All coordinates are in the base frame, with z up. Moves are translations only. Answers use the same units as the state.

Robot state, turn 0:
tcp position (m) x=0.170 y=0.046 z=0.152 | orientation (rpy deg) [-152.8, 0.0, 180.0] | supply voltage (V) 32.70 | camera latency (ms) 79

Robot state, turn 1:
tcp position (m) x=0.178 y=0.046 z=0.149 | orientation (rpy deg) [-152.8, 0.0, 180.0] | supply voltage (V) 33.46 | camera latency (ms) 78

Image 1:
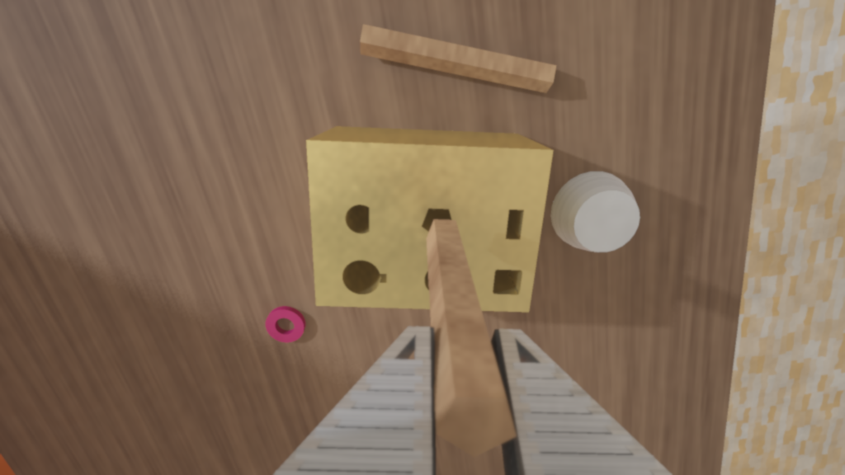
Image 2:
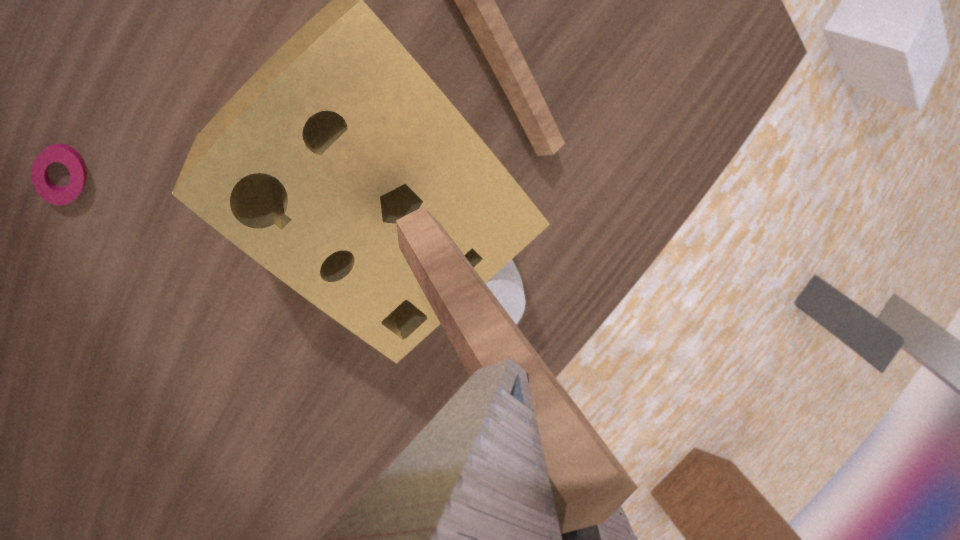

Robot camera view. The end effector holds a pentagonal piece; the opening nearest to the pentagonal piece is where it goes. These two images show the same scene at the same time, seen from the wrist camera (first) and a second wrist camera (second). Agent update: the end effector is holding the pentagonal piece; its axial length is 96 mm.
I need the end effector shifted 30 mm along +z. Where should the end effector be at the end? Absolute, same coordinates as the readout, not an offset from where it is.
x=0.178 y=0.046 z=0.179

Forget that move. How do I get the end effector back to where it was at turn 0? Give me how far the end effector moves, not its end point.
x=-0.008 y=0.000 z=0.003

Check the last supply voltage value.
33.46 V
